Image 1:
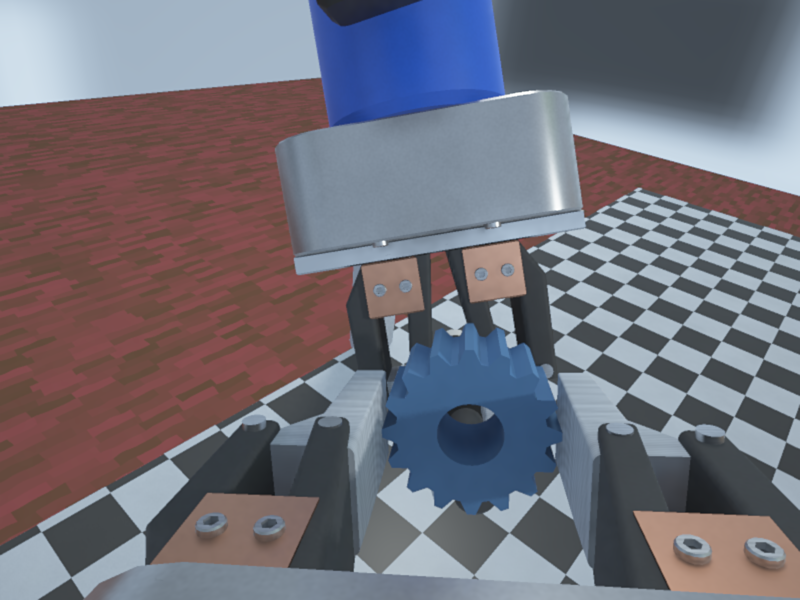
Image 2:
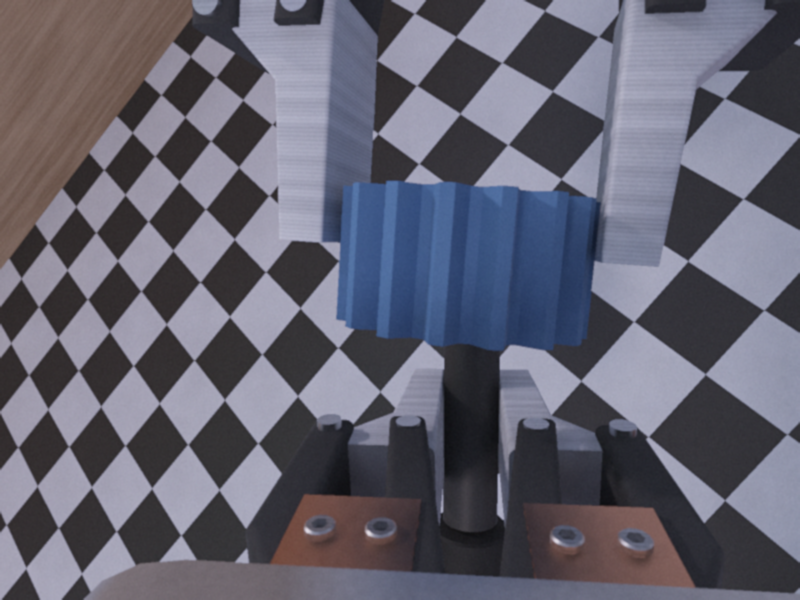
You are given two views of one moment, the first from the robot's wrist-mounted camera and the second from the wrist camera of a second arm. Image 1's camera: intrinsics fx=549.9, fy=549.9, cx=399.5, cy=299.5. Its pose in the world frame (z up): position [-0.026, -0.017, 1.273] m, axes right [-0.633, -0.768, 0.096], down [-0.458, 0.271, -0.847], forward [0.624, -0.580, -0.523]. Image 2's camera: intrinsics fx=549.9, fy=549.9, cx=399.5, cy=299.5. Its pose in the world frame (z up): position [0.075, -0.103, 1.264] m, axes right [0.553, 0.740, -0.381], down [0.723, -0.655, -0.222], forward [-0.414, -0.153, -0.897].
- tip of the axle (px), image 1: x=476, y=498
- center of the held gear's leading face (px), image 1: x=470, y=397
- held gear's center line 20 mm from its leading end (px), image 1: x=470, y=431
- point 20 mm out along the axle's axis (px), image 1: x=482, y=543
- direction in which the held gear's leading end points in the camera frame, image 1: [0.12, -0.23, 0.97]
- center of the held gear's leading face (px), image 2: x=458, y=324
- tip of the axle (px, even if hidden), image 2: x=472, y=319
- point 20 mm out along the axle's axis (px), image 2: x=473, y=233
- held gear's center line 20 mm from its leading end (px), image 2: x=467, y=208
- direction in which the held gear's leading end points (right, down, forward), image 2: [-0.07, 0.99, 0.11]
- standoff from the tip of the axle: 3.4 mm
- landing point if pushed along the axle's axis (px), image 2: x=458, y=343
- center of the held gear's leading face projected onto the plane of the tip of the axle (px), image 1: x=469, y=392
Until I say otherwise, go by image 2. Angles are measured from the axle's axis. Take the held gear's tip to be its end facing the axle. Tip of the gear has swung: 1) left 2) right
1
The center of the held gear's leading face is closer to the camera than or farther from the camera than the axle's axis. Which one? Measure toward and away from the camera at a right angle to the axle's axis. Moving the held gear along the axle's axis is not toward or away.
closer
